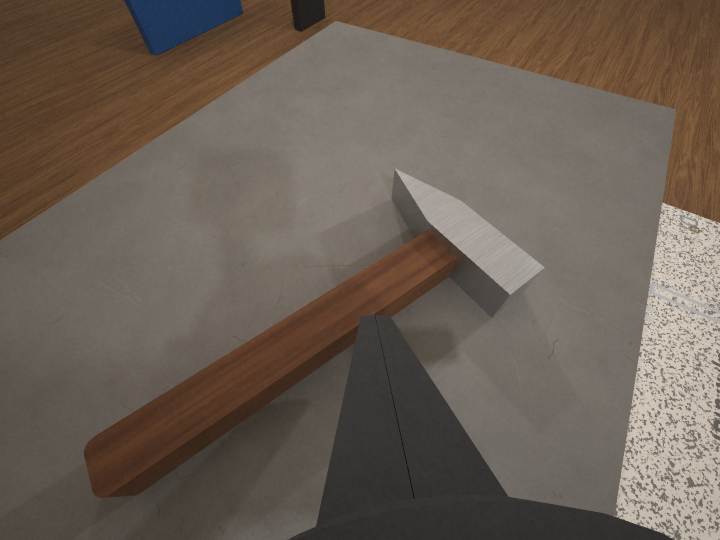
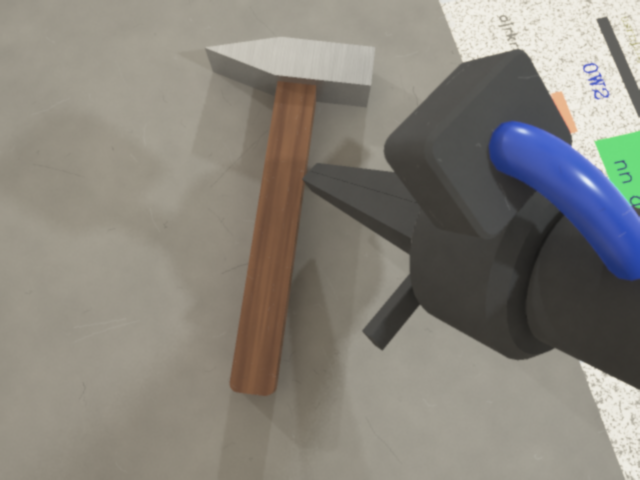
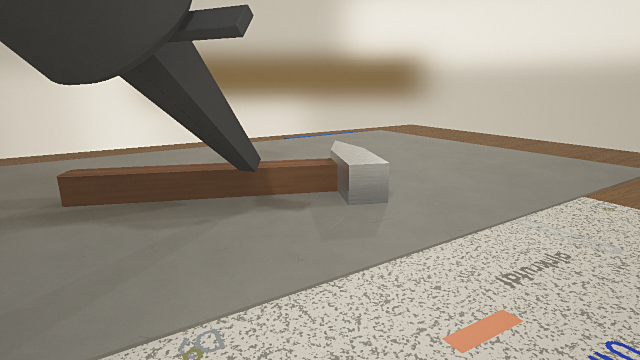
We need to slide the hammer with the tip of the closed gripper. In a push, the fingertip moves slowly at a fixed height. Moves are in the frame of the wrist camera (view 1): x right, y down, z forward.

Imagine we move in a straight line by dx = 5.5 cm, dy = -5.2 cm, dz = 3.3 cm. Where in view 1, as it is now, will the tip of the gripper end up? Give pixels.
(462, 229)

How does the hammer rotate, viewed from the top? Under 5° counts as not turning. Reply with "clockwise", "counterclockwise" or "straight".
straight
